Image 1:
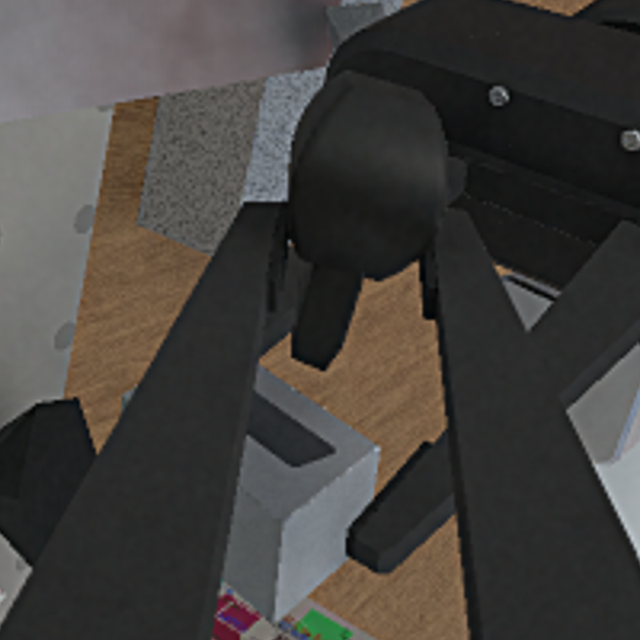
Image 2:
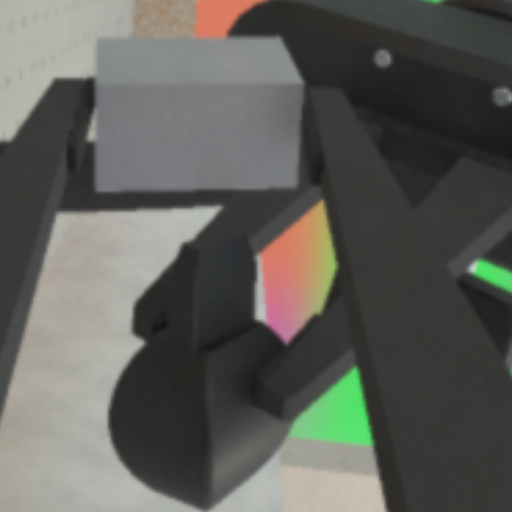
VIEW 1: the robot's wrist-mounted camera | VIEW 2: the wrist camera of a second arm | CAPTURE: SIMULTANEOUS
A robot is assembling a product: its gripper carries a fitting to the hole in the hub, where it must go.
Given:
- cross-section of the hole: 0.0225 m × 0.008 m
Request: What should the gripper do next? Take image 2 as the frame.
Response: Tilt the fitting's rear end 20 degrees away from the camera, pivoting on its tip. Twist it 50 degrees counterclockwise, as seen from its rear end. Move the fitting 1.4 mm left and 7.5 mm away from the camera. Then push it straight in.
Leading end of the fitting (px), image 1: (308, 346)
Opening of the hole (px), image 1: (267, 424)
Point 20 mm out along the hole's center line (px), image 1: (276, 320)
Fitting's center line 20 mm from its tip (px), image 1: (344, 228)
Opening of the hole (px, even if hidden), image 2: (207, 163)
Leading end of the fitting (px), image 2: (212, 239)
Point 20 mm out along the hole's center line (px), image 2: (204, 255)
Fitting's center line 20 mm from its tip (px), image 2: (209, 349)
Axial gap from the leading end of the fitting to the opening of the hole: 11.4 mm
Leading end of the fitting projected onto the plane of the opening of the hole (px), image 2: (214, 184)
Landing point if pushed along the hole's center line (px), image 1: (302, 403)
